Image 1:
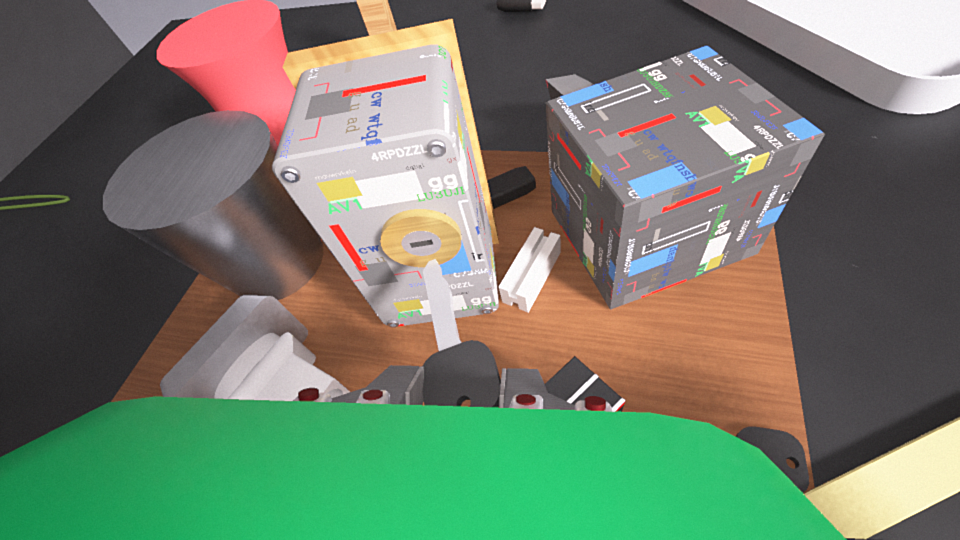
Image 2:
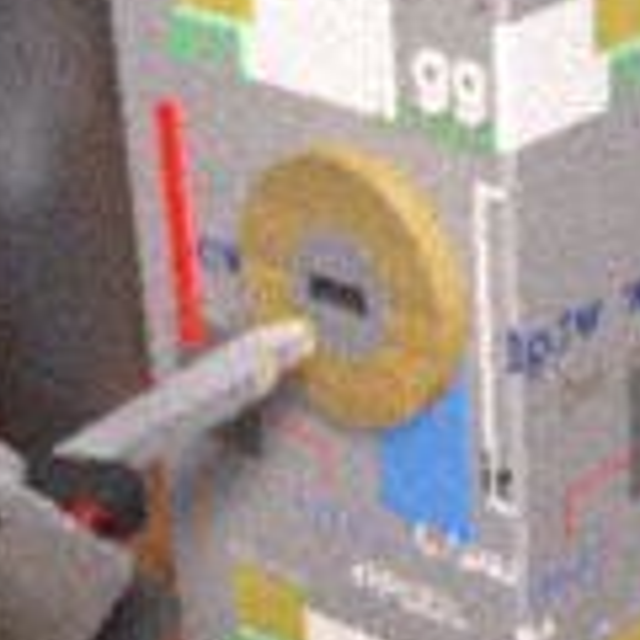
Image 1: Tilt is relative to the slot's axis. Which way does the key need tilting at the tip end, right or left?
Right
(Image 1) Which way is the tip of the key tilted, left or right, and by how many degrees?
Left, 9 degrees
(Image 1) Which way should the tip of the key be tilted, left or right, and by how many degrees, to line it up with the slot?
Right, 9 degrees
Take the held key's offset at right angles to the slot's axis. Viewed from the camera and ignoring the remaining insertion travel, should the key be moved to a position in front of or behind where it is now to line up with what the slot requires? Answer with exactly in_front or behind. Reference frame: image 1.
behind
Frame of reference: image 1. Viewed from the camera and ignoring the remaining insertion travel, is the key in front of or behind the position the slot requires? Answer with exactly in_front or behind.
in_front
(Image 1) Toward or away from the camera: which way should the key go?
Away from the camera
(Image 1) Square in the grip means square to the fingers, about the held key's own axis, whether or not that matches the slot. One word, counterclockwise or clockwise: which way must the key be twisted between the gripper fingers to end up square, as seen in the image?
clockwise
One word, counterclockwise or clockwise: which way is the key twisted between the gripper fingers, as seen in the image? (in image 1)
counterclockwise
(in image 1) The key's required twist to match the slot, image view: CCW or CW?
CW
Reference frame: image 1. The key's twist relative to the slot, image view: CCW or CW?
CCW
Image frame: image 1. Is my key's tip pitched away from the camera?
Yes.
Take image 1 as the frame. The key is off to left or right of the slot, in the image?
Right
